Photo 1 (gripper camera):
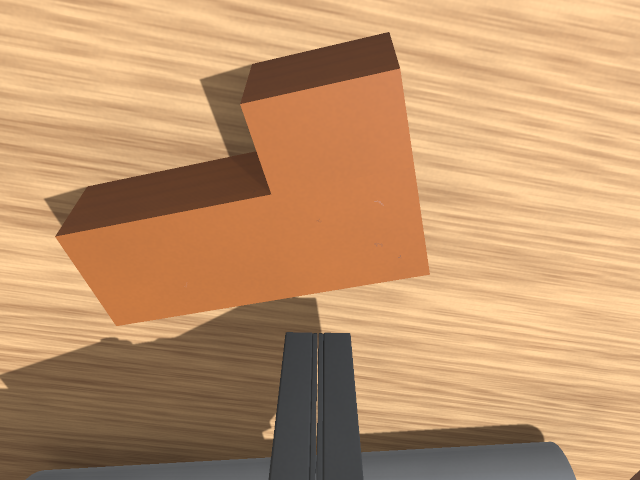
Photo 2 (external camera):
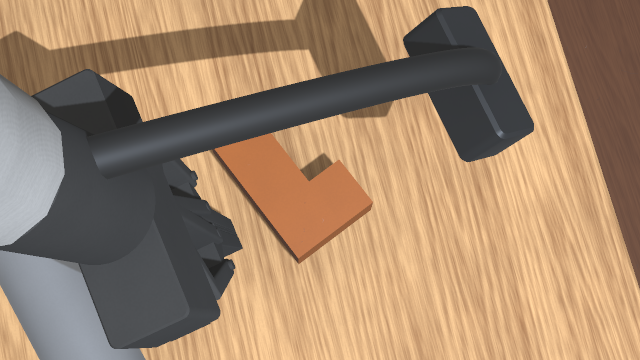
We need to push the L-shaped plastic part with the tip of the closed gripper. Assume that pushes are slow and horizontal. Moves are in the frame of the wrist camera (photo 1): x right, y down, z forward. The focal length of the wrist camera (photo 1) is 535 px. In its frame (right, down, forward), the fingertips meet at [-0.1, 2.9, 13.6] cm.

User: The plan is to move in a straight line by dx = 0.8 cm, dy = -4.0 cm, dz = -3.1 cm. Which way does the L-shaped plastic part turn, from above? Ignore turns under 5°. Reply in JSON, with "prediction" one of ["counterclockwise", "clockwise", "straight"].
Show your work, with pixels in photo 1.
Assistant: The push goes from [317, 353] to [359, 184].
In photo 1, it goes mostly up.
The center of mass is at [266, 208]. Projected to the push's height, it's at [264, 218].
The push's line passes right of the center of mass.
Pushing up, right of the center of mass, turns it counterclockwise.
Answer: {"prediction": "counterclockwise"}
